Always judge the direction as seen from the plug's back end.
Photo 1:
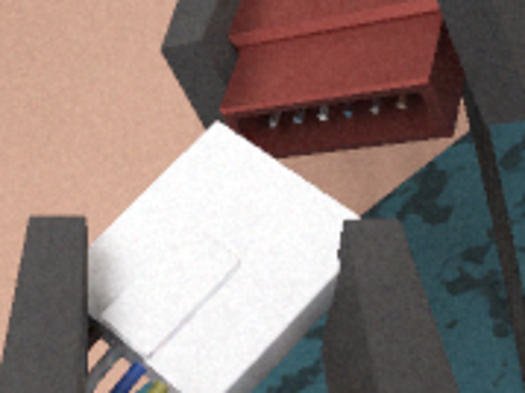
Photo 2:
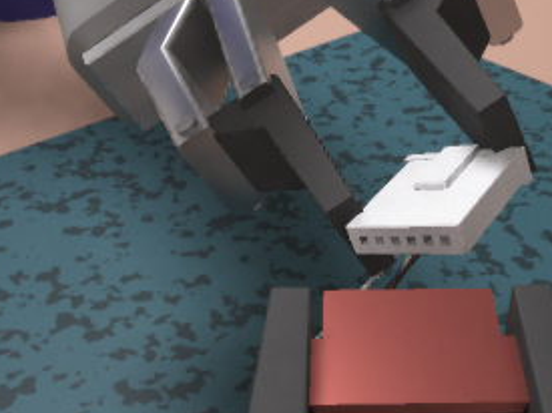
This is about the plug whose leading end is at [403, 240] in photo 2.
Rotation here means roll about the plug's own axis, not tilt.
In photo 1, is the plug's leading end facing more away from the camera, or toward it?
Away

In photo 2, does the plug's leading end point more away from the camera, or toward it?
Toward

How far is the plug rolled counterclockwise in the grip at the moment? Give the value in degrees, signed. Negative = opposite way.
17
